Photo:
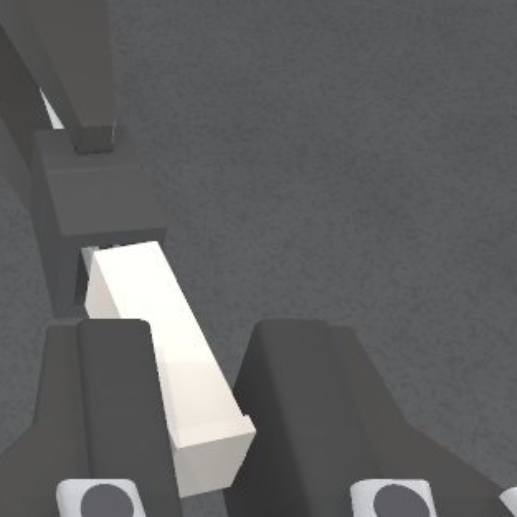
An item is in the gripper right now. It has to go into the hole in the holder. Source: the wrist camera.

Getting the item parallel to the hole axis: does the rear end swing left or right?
left
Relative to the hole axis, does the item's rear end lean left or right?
right
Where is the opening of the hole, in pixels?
(108, 275)
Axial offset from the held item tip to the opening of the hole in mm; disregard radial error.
4.9 mm
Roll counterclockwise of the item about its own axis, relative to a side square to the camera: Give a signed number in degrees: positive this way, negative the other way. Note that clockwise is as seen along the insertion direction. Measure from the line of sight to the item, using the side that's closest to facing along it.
-22
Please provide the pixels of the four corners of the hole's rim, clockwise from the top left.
(79, 247), (146, 242), (136, 300), (73, 306)
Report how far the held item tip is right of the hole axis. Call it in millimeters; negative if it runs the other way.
1.4
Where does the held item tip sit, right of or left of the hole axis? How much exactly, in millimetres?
right, 1.4 mm
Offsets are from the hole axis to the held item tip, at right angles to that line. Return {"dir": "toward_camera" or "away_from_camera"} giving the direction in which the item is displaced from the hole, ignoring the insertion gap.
{"dir": "toward_camera"}
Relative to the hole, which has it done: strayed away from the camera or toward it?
toward
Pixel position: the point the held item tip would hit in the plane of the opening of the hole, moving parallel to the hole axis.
(110, 246)
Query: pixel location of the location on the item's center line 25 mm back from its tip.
(192, 439)
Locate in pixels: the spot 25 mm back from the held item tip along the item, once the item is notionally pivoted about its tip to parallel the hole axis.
(170, 435)
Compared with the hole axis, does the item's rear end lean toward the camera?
no
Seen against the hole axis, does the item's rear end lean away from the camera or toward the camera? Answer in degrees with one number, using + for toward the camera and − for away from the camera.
-5
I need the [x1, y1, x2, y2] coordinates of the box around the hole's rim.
[73, 242, 146, 306]
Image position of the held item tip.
(119, 272)
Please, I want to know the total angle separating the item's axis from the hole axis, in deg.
7°
